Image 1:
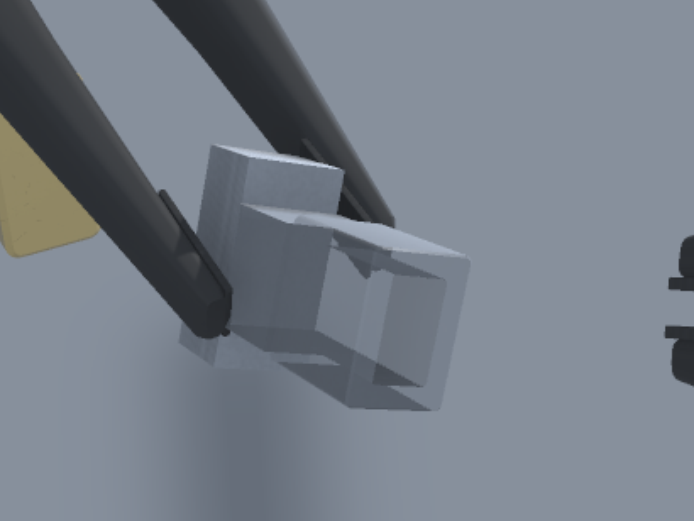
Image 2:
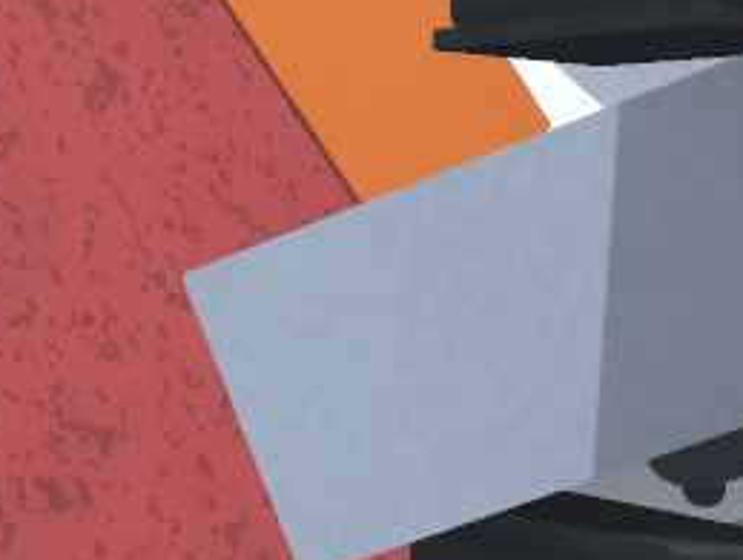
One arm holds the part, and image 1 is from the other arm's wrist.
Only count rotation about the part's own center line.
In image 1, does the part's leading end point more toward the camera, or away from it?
toward
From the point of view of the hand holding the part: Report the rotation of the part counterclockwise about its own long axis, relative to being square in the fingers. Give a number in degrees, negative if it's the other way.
25
